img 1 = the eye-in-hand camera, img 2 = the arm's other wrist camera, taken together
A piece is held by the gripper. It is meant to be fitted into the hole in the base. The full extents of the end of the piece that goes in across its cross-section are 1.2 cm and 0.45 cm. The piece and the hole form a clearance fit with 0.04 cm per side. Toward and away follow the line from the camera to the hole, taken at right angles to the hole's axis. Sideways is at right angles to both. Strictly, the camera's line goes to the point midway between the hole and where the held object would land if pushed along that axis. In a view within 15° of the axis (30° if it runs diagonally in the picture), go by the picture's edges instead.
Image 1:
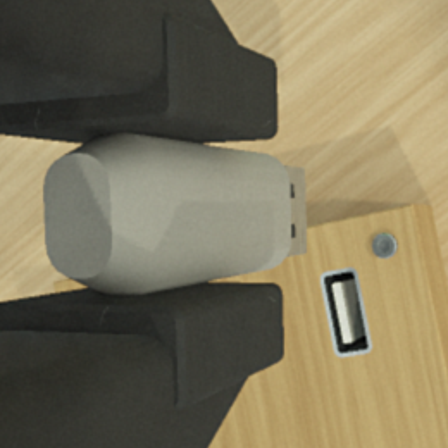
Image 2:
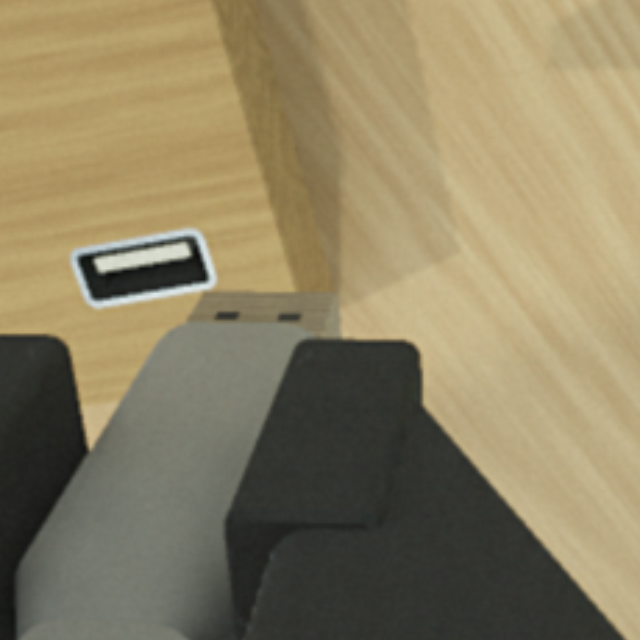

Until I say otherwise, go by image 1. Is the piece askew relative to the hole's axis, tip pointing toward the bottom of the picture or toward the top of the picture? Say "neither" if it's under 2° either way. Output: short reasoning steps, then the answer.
Tip at [291, 211]
50 mm back along its center line: [77, 216]
If it were straight, that would be at [81, 208]
The difference has a component of 7.2 px toward the bottom of the picture
At about 11.98 px/mm, that's 7.2 / 11.98 = 0.6 mm
Its back end leans asin(0.6 / 50) = 1° that way, so its tip points toward the top of the picture
Answer: neither
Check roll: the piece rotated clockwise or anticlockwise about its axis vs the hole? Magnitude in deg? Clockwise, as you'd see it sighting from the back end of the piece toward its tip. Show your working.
Across its tip, its midline runs from [290, 168] to [292, 253]
Matched to the hole, that would run from [283, 169] to [300, 252]
So it's rolled about 11° clockwise
Answer: Clockwise, 11°
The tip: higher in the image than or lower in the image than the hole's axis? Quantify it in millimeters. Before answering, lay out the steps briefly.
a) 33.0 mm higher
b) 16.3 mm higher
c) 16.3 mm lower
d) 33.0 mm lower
Tip at [291, 211], hole at [345, 312]
Gap along the axis ≈ 16.9 mm
Pushed straight in, it lands at [328, 211]
Its miss has a component of 102.4 px toward the top of the picture
Scale that way ≈ 6.28 px/mm
Offset = 102.4 / 6.28 = 16.3 mm
Answer: b
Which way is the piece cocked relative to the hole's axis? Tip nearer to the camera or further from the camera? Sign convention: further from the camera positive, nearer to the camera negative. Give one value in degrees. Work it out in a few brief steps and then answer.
Tip at [291, 211]
50 mm back along its center line: [77, 216]
If it were straight, that would be at [81, 208]
The difference has a component of 5.1 px further from the camera
At about 10.26 px/mm, that's 5.1 / 10.26 = 0.5 mm
Its back end leans asin(0.5 / 50) = 1° that way, so its tip points nearer to the camera
Answer: -1
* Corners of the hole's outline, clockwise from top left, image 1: [322, 276], [353, 270], [369, 349], [338, 354]
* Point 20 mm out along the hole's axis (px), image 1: [303, 328]
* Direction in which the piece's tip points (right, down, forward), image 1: [0.34, -0.05, 0.94]
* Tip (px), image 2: [273, 314]
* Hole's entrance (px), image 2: [143, 268]
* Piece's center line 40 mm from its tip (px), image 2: [156, 567]
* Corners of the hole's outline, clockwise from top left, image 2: [74, 255], [196, 233], [212, 282], [92, 302]
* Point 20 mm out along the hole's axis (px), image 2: [86, 354]
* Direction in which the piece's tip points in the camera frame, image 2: [0.03, -0.52, 0.85]
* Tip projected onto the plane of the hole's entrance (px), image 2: [301, 245]
